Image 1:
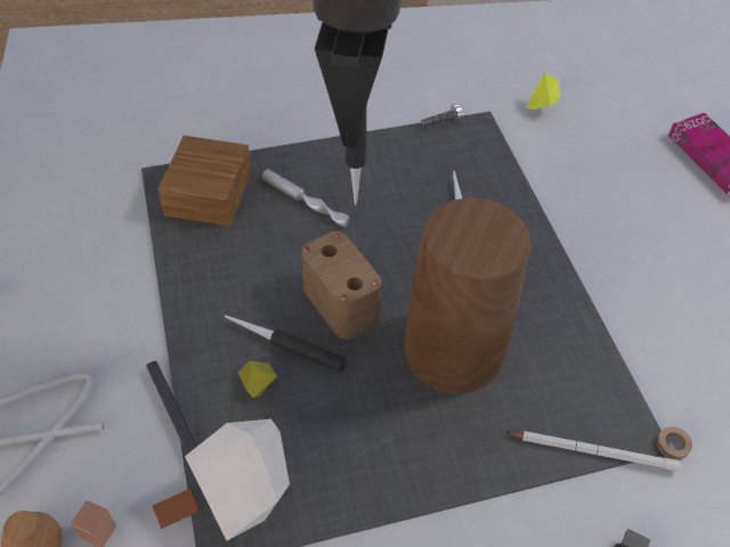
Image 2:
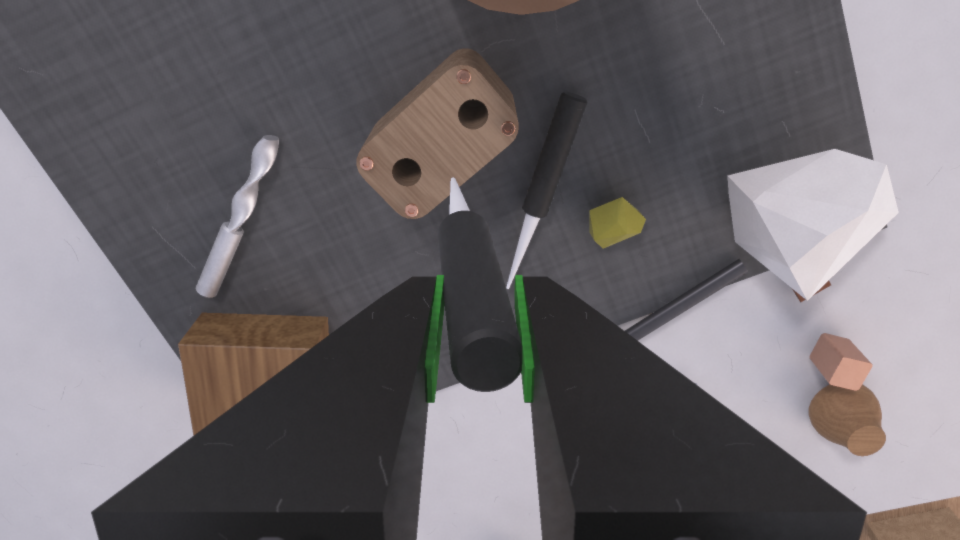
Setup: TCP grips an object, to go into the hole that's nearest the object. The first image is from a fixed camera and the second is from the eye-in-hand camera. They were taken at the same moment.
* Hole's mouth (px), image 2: (473, 114)
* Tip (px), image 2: (453, 180)
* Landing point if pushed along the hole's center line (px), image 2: (460, 118)
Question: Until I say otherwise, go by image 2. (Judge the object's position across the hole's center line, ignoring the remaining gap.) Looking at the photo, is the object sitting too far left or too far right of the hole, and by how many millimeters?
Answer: Too far left, 4.7 mm
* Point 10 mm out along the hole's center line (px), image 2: (472, 120)
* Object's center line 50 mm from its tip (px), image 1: (355, 151)
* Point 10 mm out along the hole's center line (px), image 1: (355, 275)
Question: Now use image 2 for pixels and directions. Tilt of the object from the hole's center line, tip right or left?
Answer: Left
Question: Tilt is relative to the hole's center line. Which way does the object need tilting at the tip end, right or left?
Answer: Right
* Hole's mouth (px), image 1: (354, 283)
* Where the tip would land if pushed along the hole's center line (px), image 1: (353, 278)
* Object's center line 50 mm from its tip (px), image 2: (466, 248)
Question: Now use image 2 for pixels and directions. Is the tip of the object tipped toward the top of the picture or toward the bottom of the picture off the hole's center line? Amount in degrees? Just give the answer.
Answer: 0°
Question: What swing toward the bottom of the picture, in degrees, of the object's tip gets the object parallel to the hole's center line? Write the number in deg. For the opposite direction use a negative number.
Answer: 0
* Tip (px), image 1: (355, 203)
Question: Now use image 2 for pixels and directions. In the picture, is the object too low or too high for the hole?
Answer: It's too low in the picture.
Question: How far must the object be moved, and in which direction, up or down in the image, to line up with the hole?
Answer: 1.5 mm up
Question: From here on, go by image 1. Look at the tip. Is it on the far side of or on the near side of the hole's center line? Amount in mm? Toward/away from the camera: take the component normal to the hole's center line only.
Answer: Far side, 4.9 mm
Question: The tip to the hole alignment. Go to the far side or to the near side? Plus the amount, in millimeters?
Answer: Near side, 4.9 mm
